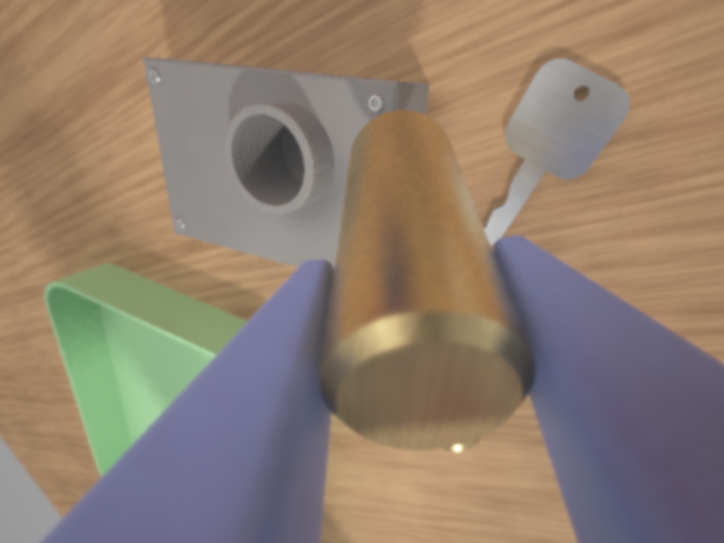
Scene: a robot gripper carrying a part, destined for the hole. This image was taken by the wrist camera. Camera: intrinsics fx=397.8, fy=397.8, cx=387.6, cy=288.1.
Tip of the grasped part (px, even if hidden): (401, 161)
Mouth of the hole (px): (266, 162)
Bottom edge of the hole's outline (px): (282, 205)
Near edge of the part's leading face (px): (441, 144)
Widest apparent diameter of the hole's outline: 95 px
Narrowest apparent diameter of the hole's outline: 69 px
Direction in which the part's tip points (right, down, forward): [-0.02, -0.65, 0.76]
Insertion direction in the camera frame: [0.38, -0.41, 0.83]
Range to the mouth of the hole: 12.6 cm
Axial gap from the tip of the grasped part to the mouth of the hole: 6.1 mm
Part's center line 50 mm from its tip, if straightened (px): (265, 215)
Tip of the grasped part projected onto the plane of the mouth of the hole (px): (409, 157)
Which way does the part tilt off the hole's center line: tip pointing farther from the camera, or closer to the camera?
Farther
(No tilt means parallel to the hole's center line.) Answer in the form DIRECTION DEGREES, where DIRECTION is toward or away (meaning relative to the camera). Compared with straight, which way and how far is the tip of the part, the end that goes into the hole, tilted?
away 19
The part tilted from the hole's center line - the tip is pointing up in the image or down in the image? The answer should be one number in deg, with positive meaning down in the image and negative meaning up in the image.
-20
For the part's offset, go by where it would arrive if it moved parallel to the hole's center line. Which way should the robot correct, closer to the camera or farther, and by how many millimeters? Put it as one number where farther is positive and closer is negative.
+43.3 mm
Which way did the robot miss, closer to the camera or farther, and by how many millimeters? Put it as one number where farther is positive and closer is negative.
-43.3 mm
